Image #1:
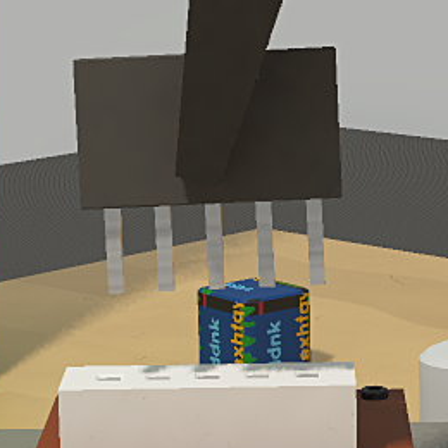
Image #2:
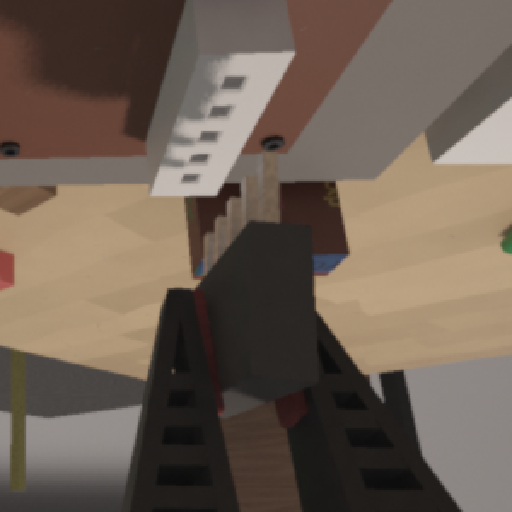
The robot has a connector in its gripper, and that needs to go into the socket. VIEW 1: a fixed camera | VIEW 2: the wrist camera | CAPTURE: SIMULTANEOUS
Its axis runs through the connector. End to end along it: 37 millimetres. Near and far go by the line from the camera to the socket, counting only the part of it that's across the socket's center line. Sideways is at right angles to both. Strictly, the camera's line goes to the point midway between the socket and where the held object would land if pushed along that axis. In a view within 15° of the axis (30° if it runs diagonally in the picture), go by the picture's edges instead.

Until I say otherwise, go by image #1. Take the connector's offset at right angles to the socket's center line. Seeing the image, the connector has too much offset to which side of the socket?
The right
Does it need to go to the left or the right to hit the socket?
left
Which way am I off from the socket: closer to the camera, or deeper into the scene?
Closer to the camera.
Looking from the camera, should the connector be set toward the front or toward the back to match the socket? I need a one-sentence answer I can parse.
It should be set toward the back.
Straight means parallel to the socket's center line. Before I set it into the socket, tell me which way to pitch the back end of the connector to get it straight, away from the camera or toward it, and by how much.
Toward the camera by 6°
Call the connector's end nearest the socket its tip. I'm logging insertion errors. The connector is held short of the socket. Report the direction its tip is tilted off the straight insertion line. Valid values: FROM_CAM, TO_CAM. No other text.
TO_CAM
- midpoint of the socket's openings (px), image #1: [208, 375]
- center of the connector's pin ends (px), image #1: [217, 288]
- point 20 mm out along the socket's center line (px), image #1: [205, 254]
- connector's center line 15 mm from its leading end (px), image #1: [212, 194]
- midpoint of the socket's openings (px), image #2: [209, 137]
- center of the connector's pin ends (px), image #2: [235, 200]
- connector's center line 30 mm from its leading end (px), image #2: [236, 358]
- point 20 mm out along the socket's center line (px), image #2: [220, 229]
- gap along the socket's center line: 15 mm
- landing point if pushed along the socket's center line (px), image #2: [226, 131]
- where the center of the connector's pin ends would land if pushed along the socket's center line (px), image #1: [219, 379]
